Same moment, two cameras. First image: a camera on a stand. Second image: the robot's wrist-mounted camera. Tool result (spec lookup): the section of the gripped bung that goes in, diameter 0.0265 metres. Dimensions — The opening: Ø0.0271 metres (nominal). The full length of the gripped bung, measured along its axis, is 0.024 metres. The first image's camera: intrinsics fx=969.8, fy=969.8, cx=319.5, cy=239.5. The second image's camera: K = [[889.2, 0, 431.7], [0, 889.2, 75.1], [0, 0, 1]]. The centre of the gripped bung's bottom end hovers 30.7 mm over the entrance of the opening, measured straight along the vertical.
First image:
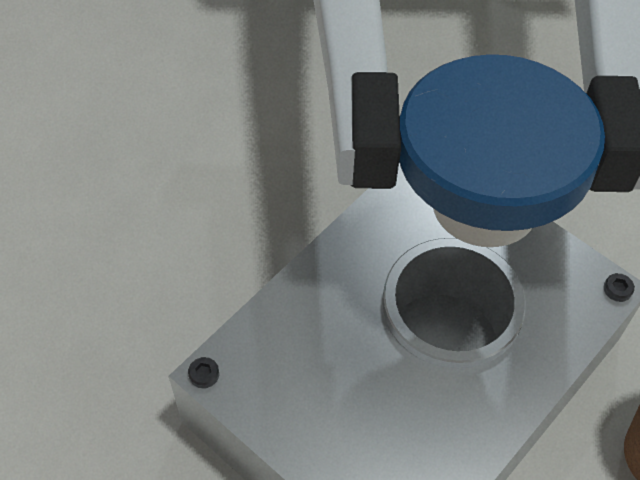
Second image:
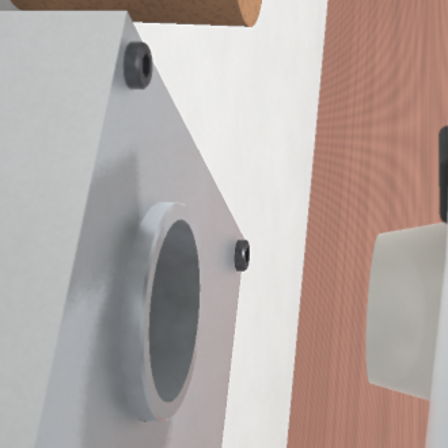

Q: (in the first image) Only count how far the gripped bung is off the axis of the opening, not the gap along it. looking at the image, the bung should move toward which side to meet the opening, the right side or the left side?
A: the left side
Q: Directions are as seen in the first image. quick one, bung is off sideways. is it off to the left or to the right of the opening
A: to the right
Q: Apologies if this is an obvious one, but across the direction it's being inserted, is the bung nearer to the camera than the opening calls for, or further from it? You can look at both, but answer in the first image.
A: further
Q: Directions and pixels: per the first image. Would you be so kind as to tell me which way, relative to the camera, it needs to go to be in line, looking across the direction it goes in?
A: Toward the camera
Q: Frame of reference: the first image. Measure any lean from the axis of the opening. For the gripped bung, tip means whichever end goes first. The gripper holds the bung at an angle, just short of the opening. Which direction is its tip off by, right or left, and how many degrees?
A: Right, 2 degrees
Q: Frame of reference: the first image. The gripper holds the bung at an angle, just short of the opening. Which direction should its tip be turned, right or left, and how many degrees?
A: Left, 2 degrees
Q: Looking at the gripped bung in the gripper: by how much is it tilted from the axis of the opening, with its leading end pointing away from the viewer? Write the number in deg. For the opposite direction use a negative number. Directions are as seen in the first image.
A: -3
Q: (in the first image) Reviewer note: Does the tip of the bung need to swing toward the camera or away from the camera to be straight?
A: The tip needs to swing 3° away from the camera.
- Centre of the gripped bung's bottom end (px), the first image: [485, 204]
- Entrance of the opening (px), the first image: [454, 297]
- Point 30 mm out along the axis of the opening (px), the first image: [474, 224]
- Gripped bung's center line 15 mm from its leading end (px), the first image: [495, 155]
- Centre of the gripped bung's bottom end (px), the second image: [375, 307]
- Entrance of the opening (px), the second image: [176, 308]
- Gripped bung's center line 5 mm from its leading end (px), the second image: [409, 308]
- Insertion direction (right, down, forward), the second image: [-1.00, 0.00, 0.00]
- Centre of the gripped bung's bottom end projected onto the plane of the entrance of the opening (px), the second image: [167, 307]
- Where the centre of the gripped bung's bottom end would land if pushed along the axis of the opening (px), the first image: [463, 280]
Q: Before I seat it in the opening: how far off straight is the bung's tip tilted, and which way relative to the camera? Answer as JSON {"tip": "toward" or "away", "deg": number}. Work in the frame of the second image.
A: {"tip": "away", "deg": 3}
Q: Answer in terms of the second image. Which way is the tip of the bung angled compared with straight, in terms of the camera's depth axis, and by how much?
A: Away from the camera, 3°
